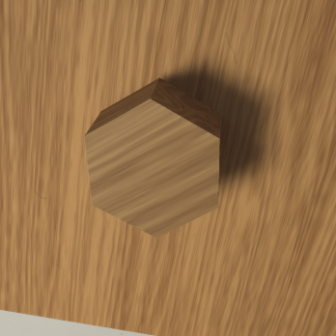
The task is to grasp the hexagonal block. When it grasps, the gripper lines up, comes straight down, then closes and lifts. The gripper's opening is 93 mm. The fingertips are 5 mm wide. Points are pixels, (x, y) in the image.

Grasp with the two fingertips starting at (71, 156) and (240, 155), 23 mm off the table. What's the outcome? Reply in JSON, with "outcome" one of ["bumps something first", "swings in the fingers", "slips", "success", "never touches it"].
{"outcome": "success"}
